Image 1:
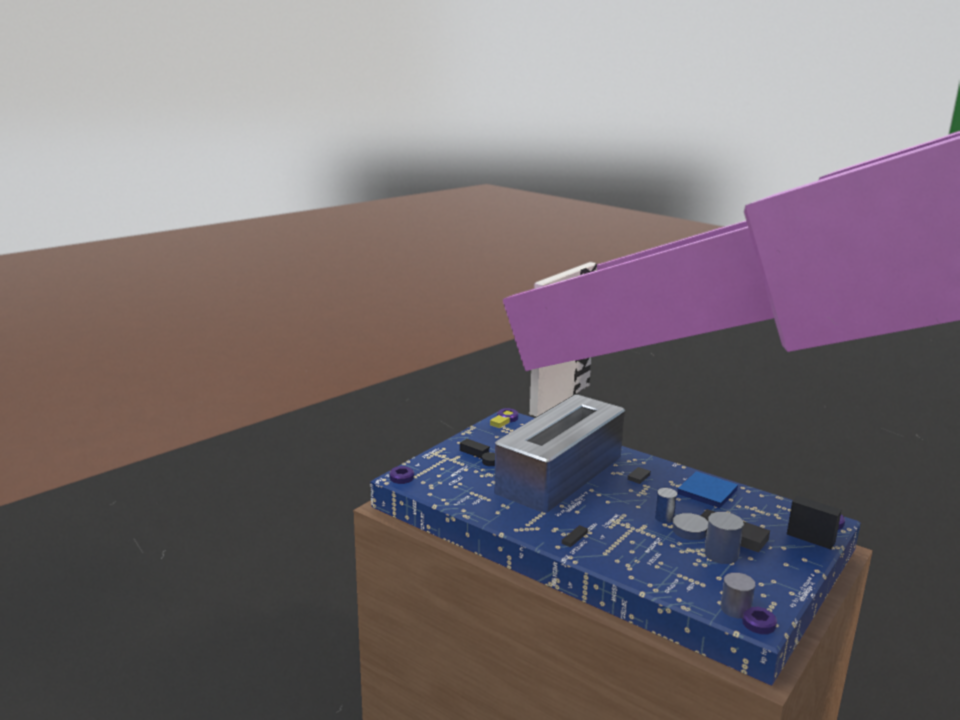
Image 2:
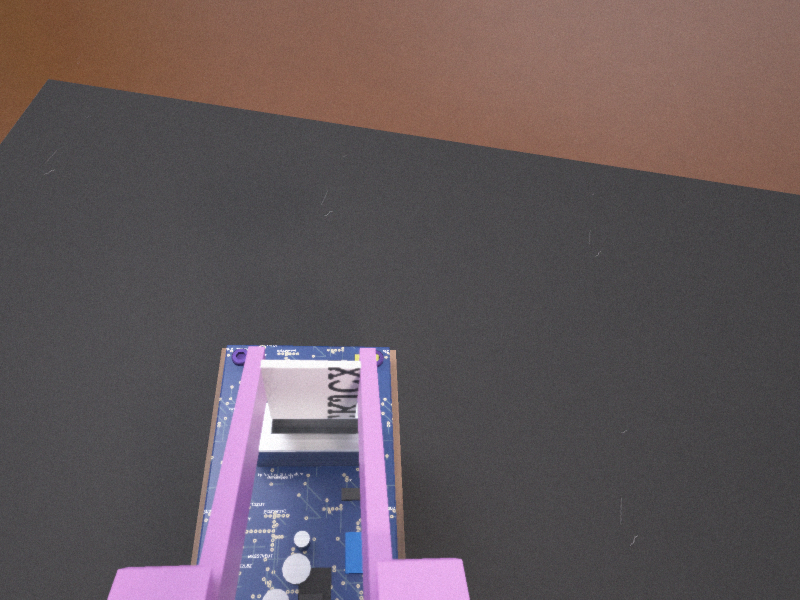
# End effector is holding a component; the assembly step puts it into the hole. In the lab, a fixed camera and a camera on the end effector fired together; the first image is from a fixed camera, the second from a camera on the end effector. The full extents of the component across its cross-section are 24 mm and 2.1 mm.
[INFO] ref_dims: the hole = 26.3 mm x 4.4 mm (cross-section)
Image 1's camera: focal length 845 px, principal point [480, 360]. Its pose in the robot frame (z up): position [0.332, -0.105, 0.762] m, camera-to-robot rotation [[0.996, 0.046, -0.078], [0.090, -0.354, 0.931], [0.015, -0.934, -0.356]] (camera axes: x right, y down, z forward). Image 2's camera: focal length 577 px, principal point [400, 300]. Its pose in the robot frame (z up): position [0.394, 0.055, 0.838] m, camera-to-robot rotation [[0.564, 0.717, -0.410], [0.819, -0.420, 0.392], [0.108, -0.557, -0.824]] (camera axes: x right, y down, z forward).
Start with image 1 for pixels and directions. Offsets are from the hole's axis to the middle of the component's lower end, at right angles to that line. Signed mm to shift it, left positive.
-0.9 mm
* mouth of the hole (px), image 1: [563, 424]
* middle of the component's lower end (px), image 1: [560, 399]
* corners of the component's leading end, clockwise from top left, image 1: [529, 414], [582, 384], [589, 386], [537, 417]
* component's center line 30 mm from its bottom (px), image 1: [567, 281]
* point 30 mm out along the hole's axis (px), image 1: [569, 308]
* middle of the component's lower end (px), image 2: [313, 415]
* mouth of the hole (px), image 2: [316, 425]
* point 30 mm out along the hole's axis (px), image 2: [315, 381]
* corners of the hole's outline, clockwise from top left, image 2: [272, 418], [360, 418], [361, 432], [271, 433]
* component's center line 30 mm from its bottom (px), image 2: [311, 367]
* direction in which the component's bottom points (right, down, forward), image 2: [-0.11, 0.56, 0.82]
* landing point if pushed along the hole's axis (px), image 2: [313, 424]
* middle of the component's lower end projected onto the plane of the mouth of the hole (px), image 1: [559, 424]
